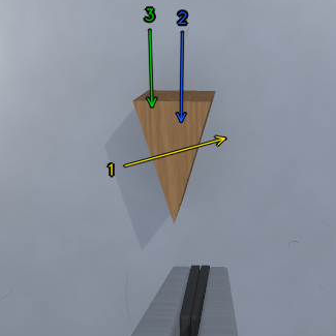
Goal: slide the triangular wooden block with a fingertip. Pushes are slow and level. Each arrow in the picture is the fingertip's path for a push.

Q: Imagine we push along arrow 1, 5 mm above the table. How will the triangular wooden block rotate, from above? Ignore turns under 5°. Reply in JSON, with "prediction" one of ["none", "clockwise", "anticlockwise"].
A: {"prediction": "anticlockwise"}
